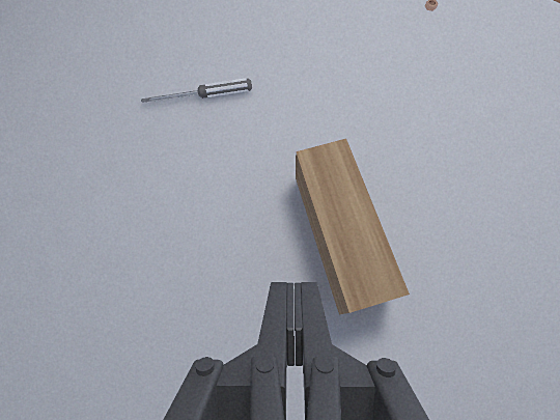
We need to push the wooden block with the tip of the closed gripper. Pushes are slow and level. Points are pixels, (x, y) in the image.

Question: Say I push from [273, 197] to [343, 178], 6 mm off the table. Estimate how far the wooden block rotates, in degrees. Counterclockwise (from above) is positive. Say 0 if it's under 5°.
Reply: -19

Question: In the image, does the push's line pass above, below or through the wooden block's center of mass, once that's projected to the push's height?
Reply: Above it

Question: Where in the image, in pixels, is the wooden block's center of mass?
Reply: [342, 226]

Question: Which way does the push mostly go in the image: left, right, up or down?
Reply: right
